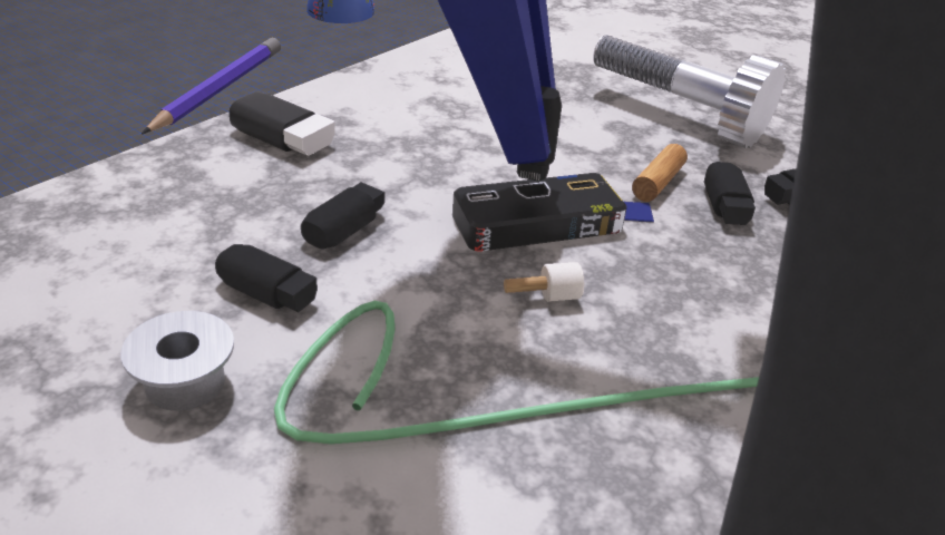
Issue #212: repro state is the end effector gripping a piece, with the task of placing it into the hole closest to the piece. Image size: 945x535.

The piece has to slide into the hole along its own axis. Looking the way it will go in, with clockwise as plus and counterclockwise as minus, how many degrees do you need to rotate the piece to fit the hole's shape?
-32°
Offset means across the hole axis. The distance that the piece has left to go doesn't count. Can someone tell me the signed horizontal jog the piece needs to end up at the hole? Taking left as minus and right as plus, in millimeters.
+1.7 mm
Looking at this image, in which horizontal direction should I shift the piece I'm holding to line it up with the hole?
To the right.
